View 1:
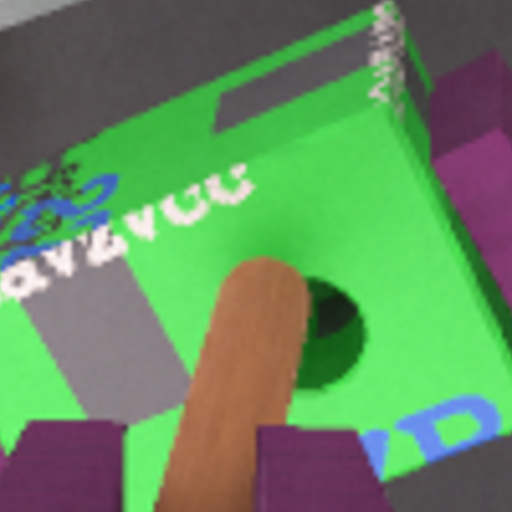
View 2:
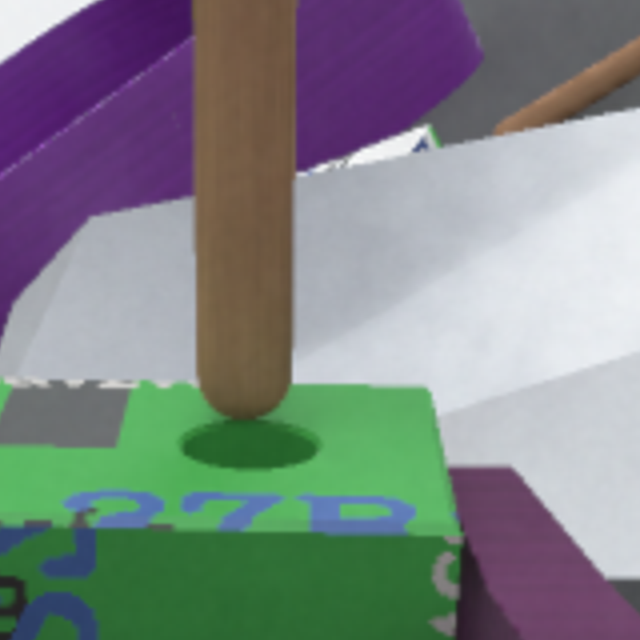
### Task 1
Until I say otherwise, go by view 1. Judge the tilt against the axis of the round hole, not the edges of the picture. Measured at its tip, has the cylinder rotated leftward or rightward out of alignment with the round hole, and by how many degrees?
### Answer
Rightward, 3°

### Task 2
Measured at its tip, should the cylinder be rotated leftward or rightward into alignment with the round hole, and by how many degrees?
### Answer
Leftward, 3°

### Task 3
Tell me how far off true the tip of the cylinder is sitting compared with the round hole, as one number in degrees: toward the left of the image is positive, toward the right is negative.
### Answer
-3°

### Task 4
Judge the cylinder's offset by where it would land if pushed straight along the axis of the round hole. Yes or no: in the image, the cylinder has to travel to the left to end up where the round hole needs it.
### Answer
No

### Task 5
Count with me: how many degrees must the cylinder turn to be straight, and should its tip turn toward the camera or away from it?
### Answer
3 degrees, toward the camera.

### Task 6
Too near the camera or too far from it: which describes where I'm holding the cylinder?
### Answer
Too near the camera.
